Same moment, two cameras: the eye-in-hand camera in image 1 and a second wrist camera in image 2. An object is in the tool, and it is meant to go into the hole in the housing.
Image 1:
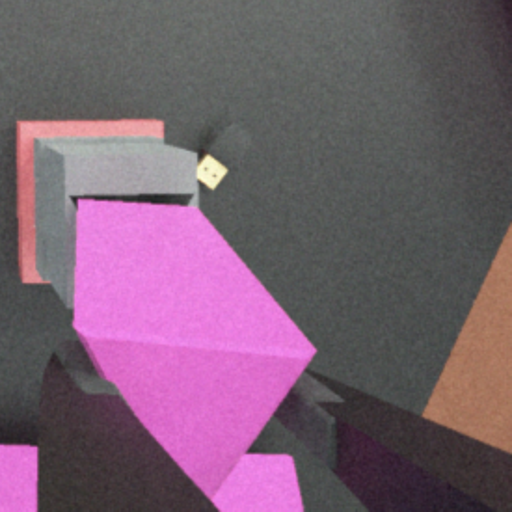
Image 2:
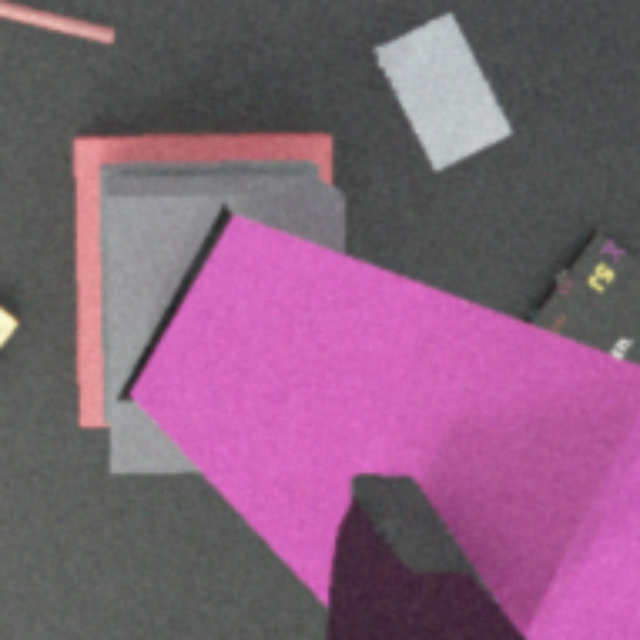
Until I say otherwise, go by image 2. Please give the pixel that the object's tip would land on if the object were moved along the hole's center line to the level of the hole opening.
x=228, y=328

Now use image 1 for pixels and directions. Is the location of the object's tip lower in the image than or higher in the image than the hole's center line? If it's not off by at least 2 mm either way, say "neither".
neither

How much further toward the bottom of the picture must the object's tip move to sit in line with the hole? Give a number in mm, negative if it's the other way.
-1

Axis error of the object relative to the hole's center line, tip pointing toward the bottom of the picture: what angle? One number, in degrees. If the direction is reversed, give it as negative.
0

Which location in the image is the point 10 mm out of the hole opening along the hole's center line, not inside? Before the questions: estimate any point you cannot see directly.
x=139, y=236

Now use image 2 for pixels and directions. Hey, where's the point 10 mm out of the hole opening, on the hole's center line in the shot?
x=231, y=342

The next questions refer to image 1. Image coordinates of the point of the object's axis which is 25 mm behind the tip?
x=140, y=250

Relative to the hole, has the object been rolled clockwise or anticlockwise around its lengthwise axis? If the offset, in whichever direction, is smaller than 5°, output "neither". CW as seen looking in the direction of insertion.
neither

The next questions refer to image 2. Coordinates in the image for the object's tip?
x=229, y=332

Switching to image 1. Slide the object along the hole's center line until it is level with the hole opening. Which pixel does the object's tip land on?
x=132, y=233

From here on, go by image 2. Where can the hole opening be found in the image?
x=227, y=332

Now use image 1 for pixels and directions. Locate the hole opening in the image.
x=132, y=230

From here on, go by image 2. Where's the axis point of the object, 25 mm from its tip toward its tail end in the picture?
x=268, y=357

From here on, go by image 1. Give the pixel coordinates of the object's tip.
x=135, y=235
